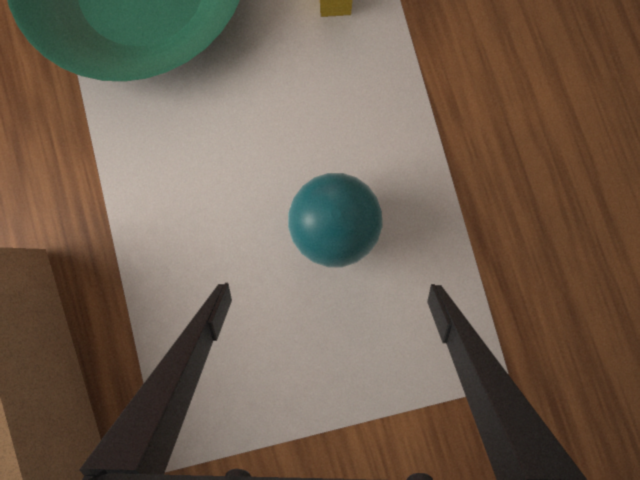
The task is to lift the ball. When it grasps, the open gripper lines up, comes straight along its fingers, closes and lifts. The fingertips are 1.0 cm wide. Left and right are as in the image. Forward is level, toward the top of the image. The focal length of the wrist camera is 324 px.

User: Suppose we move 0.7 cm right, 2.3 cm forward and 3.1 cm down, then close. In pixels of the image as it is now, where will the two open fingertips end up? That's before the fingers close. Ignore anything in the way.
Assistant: [262, 239] and [421, 239]

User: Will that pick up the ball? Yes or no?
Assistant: No

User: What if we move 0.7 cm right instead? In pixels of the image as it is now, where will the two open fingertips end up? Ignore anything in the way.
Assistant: [247, 291] and [446, 292]

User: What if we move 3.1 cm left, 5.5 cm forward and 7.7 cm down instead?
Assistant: [220, 196] and [343, 196]

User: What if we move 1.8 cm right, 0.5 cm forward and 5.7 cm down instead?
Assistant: [290, 273] and [429, 274]

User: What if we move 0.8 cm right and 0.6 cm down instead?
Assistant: [253, 290] and [443, 291]

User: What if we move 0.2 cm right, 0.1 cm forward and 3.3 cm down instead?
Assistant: [253, 283] and [412, 284]

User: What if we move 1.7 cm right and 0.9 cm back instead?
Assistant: [270, 313] and [471, 314]

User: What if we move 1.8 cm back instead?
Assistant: [229, 334] and [429, 337]
